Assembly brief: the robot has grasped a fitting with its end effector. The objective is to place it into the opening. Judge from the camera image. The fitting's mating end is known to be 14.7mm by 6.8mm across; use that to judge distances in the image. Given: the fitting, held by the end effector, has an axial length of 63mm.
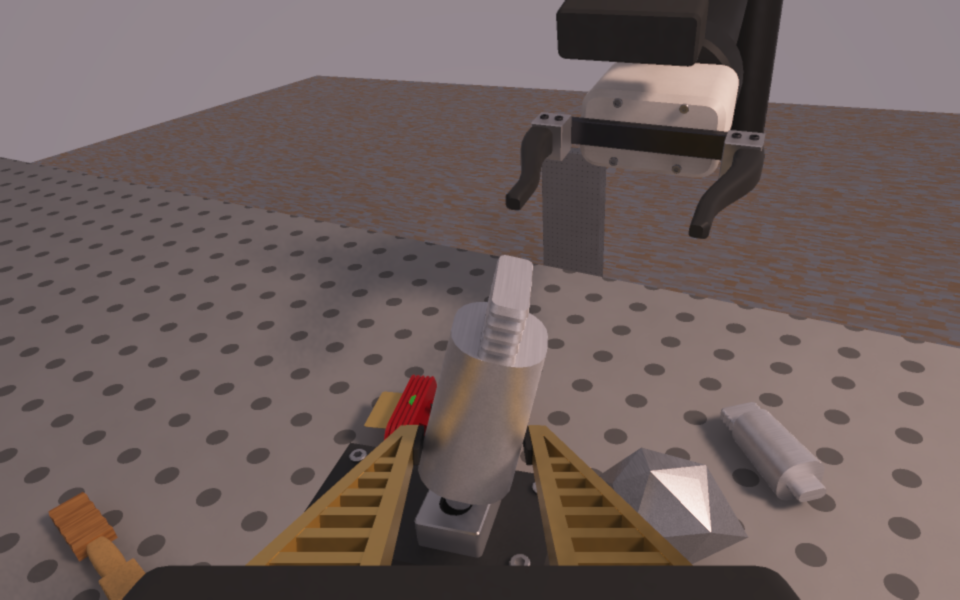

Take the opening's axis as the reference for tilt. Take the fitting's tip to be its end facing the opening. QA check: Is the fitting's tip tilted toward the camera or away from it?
The tip is tilted 6° away from the camera.
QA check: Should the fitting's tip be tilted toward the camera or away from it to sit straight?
The tip should be tilted 6° toward the camera.
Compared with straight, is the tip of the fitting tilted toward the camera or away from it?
The tip is tilted 6° away from the camera.
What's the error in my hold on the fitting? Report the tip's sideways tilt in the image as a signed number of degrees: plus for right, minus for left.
-14°
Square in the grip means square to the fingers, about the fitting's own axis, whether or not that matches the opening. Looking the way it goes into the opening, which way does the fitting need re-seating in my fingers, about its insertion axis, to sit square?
Counterclockwise
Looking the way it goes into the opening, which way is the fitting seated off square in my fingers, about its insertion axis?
Clockwise
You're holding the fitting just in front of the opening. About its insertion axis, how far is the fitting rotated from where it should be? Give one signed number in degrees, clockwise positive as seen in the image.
-10°
